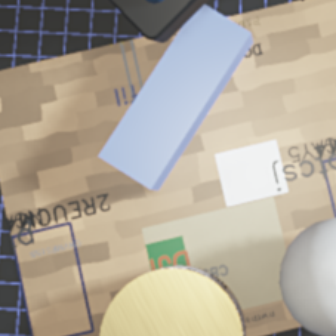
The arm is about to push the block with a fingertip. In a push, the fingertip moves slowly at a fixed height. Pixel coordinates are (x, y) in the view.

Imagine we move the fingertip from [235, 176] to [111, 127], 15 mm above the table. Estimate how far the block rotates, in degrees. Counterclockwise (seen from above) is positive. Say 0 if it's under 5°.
-45
